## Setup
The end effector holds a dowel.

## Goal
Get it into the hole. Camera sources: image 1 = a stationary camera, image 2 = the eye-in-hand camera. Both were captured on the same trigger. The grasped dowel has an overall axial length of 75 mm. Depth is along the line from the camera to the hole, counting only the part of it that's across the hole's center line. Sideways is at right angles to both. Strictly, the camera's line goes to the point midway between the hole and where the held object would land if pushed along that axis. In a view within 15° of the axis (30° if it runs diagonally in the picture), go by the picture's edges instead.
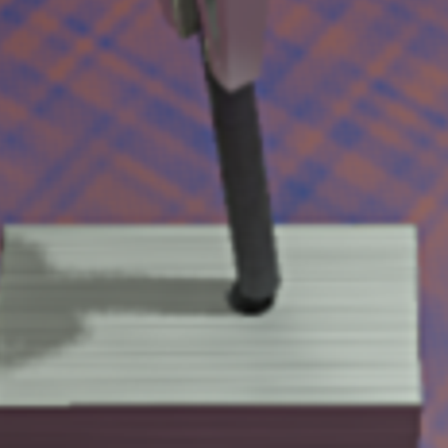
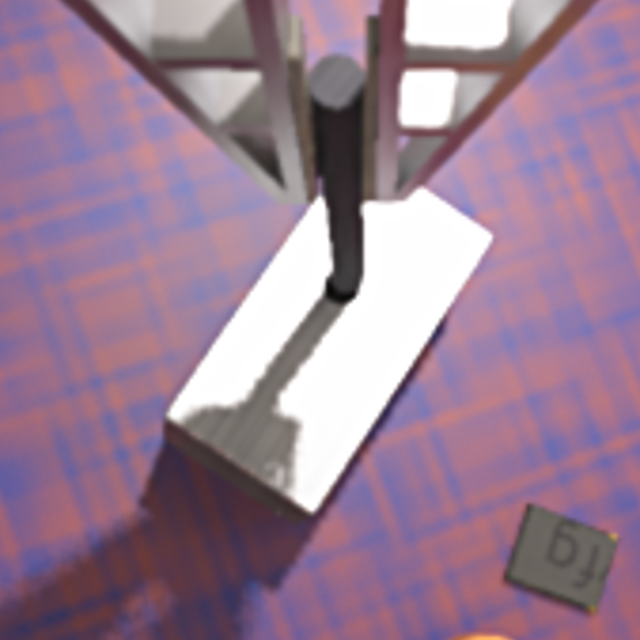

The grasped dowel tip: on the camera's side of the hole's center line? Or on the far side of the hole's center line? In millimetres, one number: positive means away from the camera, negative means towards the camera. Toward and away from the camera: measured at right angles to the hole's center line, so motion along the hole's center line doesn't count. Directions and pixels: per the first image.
0.0
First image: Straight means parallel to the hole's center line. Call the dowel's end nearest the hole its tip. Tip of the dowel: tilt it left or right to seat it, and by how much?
Left by 5°
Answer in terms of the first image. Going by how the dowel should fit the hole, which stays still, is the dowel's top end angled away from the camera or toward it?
The top end is angled 9 degrees away from the camera.
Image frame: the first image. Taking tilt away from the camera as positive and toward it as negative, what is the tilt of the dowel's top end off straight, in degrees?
+9°
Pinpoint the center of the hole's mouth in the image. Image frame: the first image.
(251, 295)
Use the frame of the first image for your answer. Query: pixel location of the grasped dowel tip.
(259, 282)
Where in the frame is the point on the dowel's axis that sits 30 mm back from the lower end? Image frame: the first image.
(237, 133)
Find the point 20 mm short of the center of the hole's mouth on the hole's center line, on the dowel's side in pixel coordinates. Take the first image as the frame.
(250, 215)
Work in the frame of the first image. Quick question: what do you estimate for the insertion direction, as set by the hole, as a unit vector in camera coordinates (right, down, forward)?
[-0.01, 0.60, 0.80]
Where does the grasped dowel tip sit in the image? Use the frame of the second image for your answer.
(348, 275)
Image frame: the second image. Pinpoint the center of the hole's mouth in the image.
(342, 285)
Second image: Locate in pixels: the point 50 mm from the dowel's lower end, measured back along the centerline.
(342, 166)
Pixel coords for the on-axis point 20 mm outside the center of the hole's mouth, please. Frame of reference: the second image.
(361, 251)
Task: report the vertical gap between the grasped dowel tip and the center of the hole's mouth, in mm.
3.2 mm
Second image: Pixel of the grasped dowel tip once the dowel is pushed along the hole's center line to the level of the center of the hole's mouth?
(345, 280)
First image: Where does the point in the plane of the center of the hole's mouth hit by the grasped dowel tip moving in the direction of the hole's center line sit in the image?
(259, 294)
